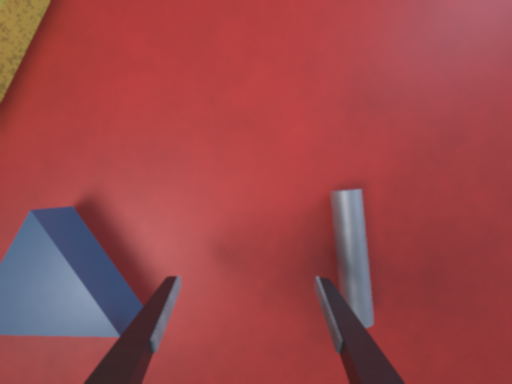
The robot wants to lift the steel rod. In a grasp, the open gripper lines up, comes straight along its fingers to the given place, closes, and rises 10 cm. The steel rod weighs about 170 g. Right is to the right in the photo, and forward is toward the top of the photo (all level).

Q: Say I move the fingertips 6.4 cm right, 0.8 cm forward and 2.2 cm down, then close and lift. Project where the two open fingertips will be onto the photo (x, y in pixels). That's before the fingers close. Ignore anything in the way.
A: (297, 252) and (409, 254)

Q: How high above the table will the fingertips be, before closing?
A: 1.2 cm

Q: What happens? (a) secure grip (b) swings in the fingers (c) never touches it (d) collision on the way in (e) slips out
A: a
